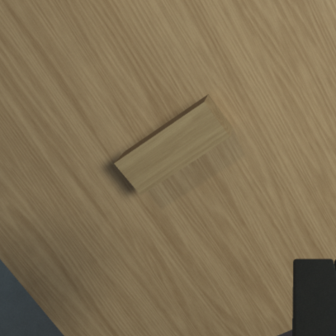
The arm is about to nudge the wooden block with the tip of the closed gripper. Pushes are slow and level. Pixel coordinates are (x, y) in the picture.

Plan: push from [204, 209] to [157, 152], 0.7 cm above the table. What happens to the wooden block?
It slides, and turns clockwise by about 35° (seen from above).
